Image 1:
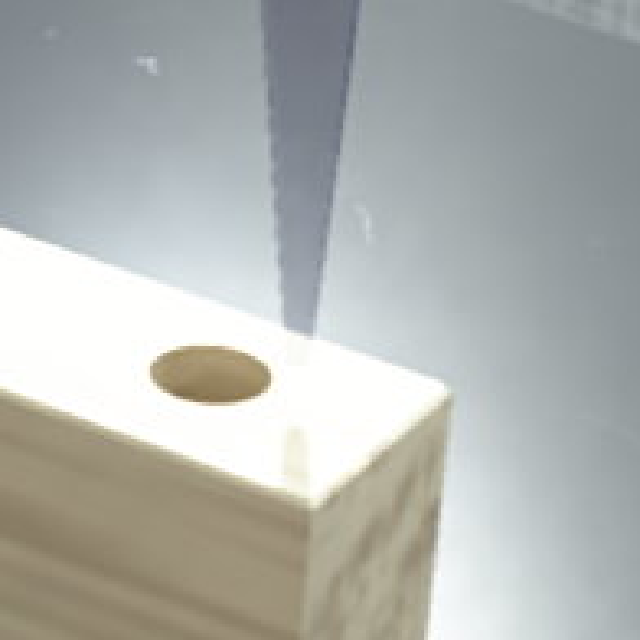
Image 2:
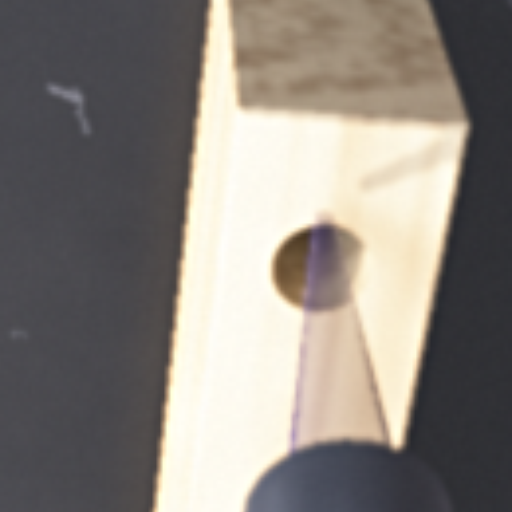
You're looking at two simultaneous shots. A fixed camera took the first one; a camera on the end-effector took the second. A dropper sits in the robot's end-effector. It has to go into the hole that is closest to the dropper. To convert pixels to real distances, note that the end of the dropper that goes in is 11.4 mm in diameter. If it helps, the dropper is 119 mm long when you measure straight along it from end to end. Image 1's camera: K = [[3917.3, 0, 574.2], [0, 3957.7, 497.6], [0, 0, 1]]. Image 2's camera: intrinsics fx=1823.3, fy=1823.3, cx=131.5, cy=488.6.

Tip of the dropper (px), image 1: (296, 364)
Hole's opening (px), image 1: (210, 374)
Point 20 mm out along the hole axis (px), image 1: (223, 176)
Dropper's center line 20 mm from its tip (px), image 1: (304, 158)
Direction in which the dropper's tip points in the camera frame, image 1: [-0.07, 0.88, 0.47]
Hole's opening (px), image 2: (320, 268)
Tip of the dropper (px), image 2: (324, 218)
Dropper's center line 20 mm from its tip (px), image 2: (331, 319)
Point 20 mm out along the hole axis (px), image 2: (334, 361)
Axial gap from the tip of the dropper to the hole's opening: 3.5 mm
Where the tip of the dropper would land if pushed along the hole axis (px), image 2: (322, 203)
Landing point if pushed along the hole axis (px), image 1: (294, 397)
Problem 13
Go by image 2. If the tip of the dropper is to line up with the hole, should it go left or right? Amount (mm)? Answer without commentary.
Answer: 1.4 mm left
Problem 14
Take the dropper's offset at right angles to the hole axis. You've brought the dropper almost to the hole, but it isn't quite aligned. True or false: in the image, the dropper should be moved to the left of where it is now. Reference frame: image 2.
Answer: True
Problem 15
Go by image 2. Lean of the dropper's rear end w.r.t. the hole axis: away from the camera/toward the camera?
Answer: Away
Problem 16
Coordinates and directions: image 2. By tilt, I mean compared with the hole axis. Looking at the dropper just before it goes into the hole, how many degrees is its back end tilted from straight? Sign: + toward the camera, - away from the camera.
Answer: -3°
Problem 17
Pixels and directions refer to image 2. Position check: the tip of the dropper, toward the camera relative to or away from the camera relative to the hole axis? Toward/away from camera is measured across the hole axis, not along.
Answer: Toward
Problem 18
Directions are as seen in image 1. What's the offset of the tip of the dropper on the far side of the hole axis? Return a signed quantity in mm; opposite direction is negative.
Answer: -3.2
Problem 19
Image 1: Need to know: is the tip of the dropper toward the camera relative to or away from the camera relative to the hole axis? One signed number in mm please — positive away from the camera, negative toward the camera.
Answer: -3.2
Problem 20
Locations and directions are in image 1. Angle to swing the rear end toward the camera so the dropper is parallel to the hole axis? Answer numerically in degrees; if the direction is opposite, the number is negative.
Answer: 3
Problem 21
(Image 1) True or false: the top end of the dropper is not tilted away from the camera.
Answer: False
